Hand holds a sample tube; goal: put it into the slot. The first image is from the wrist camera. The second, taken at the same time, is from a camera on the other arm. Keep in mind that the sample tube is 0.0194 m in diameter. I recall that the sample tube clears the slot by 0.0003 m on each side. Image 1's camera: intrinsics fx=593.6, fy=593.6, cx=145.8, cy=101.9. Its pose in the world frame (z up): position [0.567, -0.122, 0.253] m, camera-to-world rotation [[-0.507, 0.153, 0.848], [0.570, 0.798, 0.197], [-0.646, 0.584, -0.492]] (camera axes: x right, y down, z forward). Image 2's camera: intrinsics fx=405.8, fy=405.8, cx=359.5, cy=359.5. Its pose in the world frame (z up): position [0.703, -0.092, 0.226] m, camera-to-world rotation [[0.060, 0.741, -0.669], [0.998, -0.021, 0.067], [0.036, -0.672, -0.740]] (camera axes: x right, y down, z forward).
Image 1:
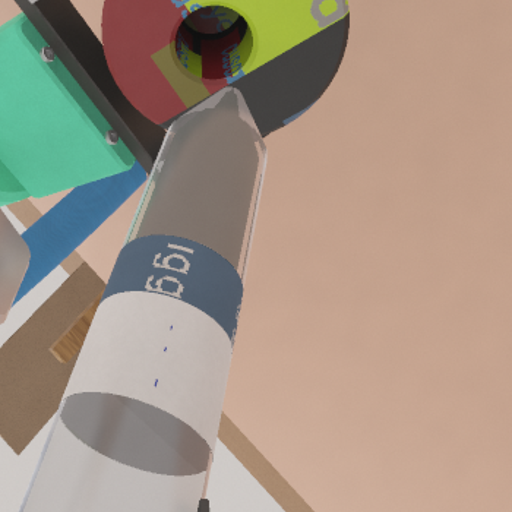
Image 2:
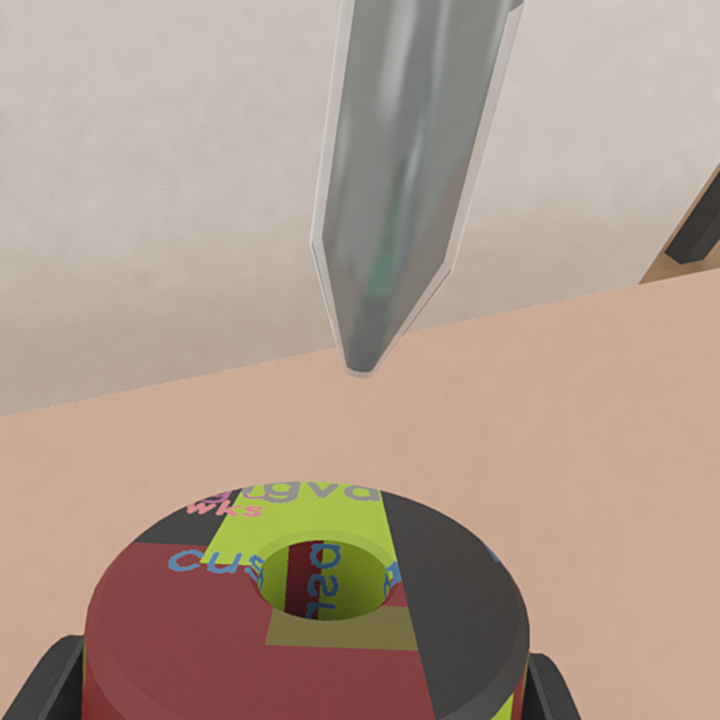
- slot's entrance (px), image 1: [213, 44]
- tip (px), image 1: [230, 96]
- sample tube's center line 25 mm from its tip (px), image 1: [207, 179]
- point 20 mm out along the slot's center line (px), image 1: [216, 72]
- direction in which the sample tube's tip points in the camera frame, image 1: [0.28, -0.60, 0.75]
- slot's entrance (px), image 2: [325, 567]
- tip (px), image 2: [358, 371]
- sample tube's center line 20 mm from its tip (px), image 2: [385, 235]
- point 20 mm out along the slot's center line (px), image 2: [335, 439]
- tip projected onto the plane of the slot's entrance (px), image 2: [342, 562]
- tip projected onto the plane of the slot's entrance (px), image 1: [224, 49]
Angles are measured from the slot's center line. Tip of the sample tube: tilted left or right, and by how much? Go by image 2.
Left by 5.5°
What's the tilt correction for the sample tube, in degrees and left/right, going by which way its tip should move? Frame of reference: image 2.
5.5° right
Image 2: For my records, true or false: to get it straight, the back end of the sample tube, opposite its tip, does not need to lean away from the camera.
False
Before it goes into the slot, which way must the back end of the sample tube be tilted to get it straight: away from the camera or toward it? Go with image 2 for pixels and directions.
The back end must be tilted 17.8° away from the camera.
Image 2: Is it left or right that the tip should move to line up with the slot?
left
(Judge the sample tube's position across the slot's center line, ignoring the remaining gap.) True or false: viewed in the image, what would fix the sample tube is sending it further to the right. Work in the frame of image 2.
False
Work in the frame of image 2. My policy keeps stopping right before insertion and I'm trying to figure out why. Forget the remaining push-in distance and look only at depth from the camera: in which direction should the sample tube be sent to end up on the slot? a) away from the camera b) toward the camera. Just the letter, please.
b
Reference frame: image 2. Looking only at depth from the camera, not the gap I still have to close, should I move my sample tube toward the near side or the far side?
Toward the near side.
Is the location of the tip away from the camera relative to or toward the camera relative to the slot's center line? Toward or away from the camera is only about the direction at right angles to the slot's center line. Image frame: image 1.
away
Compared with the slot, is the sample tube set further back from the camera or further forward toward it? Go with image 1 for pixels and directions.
Further back
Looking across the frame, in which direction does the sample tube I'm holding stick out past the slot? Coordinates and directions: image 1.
To the right.
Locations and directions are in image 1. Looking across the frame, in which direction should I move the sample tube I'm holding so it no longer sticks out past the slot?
To the left.
